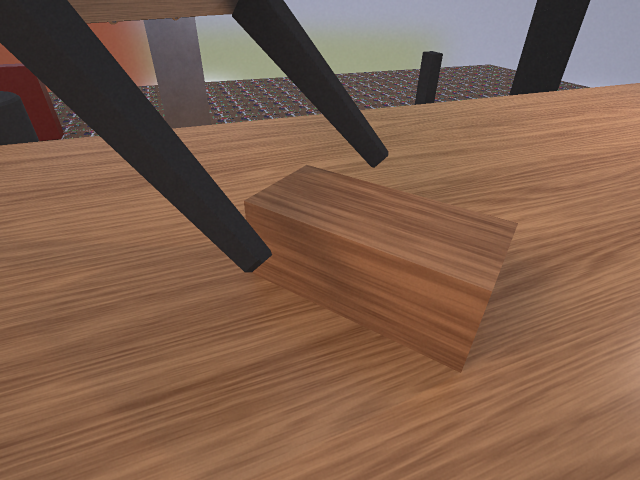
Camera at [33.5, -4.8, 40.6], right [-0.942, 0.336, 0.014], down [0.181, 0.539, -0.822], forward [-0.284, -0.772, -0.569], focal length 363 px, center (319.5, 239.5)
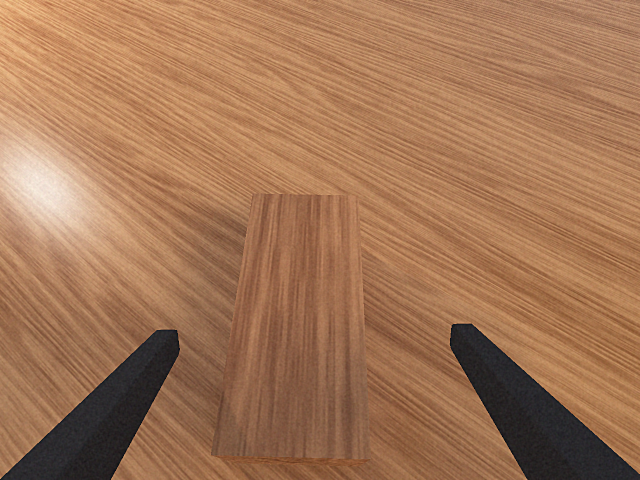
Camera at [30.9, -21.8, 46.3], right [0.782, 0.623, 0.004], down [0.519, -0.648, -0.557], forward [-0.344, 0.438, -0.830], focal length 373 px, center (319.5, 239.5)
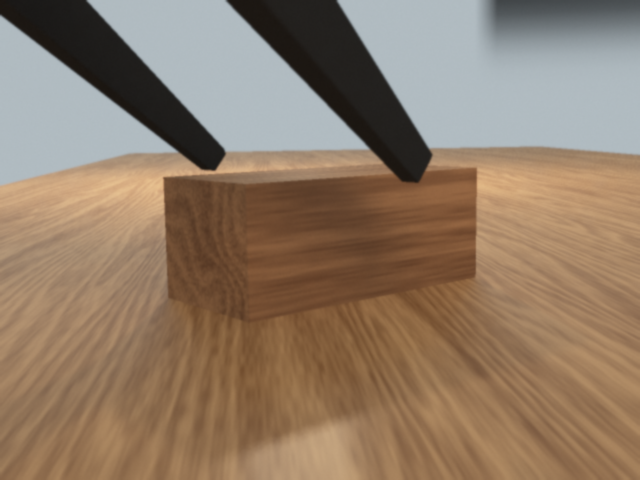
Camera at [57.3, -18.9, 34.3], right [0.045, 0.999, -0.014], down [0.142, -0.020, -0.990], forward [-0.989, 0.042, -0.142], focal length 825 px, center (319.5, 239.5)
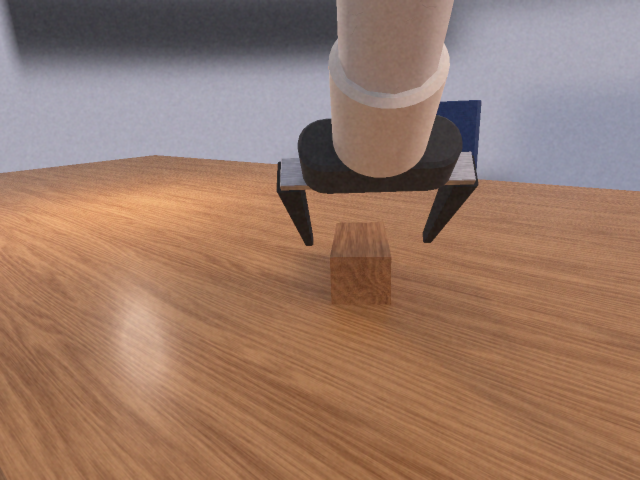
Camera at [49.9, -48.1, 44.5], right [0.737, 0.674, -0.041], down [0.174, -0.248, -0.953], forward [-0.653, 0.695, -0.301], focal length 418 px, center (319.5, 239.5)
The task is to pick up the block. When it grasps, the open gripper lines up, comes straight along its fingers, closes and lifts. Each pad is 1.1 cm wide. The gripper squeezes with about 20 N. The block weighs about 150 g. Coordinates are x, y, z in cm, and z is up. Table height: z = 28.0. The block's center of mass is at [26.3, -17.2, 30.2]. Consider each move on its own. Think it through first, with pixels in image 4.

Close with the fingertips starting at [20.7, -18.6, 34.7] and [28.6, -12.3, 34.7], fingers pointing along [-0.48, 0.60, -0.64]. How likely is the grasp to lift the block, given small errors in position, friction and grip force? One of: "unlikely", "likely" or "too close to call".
Open fingertips: [308, 209] and [408, 207]
Their height above the table: 6.7 cm
Way in: clear.
Between the pads: nothing. They close 2.4 cm to the side of it.
Answer: unlikely

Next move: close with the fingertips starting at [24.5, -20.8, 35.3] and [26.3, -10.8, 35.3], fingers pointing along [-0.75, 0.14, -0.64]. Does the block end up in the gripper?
Open fingertips: [320, 213] and [396, 196]
Their height above the table: 7.3 cm
Way in: clear.
Between the pads: nothing. They close 3.2 cm to the side of it.
Answer: No

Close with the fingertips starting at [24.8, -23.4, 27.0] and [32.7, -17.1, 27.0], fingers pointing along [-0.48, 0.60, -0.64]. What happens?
Open fingertips: [307, 306] and [418, 305]
Their height above the table: -1.0 cm
Way in: a finger hits the table at [427, 305].
Answer: A finger hits the table on the way in.
